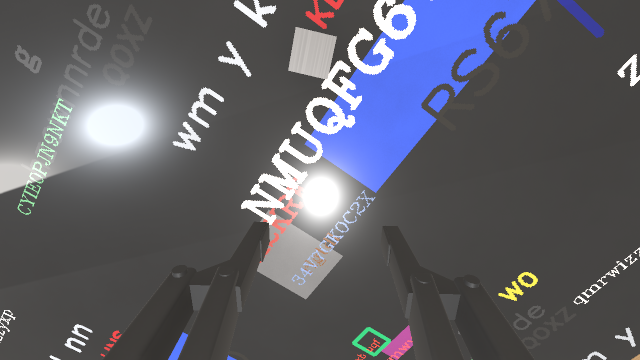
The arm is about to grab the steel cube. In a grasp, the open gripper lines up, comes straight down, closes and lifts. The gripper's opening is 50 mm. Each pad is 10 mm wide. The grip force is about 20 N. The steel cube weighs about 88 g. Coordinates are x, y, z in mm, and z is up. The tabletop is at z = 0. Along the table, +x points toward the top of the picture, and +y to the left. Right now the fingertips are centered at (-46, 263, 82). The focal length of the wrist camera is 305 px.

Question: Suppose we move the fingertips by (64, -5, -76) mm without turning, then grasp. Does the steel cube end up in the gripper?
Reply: No.

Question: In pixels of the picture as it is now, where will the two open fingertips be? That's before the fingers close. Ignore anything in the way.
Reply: (294, 77) and (376, 79)

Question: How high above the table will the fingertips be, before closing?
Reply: 6 mm

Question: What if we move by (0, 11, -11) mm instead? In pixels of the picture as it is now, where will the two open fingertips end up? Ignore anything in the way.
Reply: (250, 220) and (353, 223)

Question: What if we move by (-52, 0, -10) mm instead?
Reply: (278, 307) and (371, 311)

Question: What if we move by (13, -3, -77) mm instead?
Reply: (294, 157) and (368, 158)

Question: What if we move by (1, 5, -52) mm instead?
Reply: (277, 188) and (359, 190)

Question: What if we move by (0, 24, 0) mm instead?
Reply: (216, 231) and (327, 234)

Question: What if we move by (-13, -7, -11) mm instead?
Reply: (288, 244) and (389, 248)
